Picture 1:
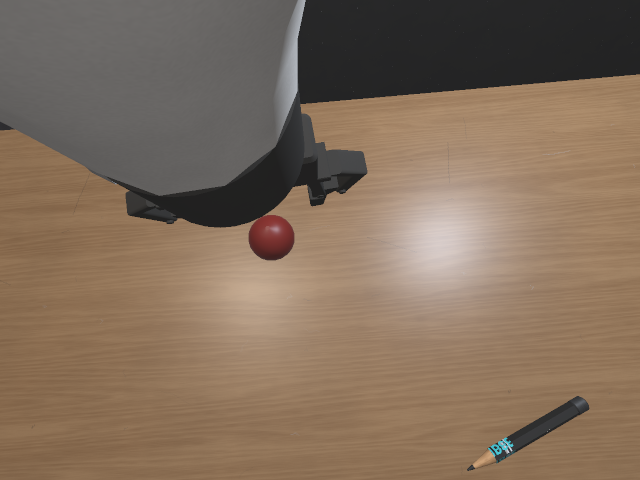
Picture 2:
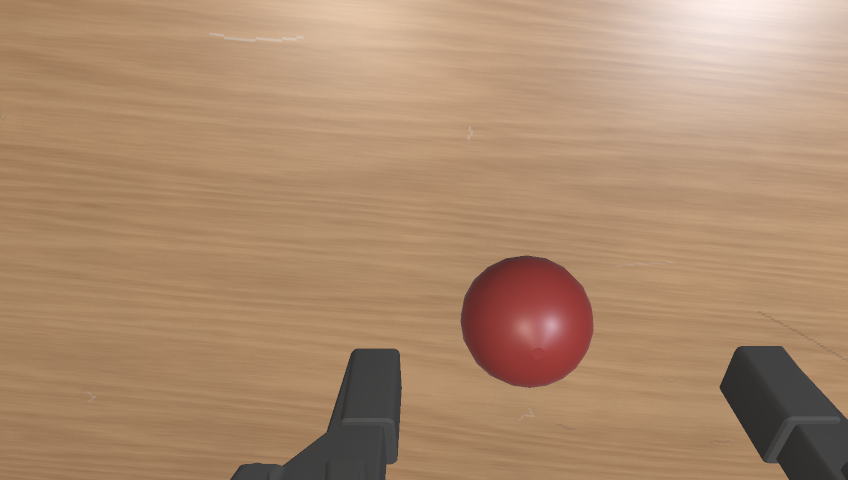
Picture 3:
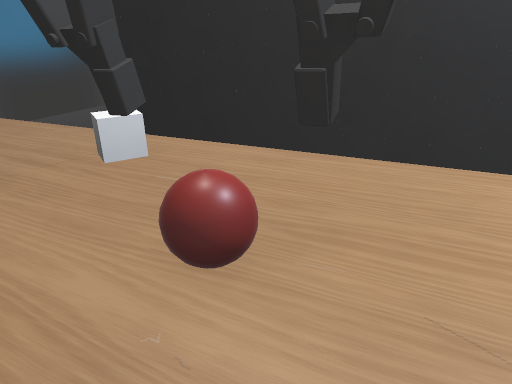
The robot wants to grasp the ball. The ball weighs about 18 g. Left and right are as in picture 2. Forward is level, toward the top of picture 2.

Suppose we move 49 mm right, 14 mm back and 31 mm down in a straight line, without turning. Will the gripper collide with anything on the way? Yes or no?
Yes
